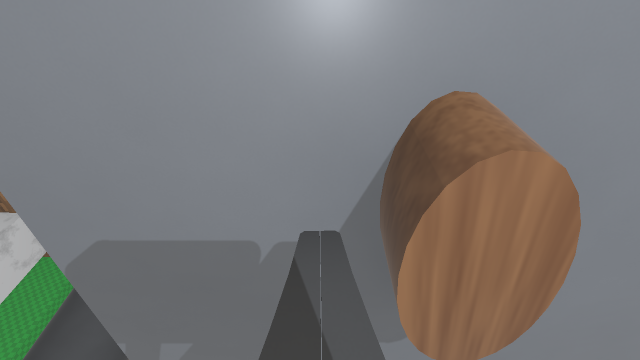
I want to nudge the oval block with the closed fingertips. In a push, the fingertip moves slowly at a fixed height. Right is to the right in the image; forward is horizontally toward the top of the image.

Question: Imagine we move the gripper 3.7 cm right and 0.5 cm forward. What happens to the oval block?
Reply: It slides, and turns clockwise by about 20° (seen from above).
